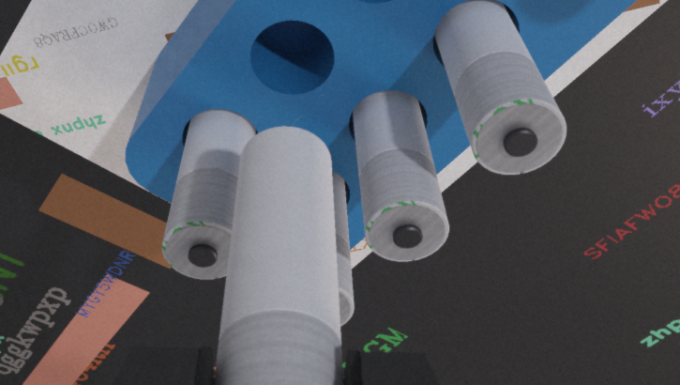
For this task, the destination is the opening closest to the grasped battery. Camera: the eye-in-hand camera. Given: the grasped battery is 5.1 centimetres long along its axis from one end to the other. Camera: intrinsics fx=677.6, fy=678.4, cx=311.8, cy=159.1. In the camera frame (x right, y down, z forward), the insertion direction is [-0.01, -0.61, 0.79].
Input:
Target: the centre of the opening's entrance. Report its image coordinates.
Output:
[292, 58]
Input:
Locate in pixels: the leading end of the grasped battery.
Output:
[285, 162]
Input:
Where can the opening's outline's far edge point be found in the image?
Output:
[291, 94]
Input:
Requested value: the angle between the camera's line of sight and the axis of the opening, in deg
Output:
29
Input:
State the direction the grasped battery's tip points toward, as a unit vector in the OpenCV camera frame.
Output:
[-0.01, -0.61, 0.79]
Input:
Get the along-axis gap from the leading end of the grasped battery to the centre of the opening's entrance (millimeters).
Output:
31.5
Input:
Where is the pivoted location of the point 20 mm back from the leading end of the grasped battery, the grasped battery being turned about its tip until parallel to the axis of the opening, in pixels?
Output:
[283, 254]
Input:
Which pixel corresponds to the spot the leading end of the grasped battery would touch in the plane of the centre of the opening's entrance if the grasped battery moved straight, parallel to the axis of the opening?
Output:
[289, 62]
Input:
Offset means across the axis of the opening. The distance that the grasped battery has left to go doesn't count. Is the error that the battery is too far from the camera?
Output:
Yes
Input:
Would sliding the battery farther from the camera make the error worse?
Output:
Yes
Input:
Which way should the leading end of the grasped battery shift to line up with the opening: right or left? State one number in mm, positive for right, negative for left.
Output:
0.6
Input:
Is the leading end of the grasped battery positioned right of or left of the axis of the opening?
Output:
left
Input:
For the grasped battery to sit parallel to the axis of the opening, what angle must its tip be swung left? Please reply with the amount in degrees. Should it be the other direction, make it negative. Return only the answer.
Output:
0
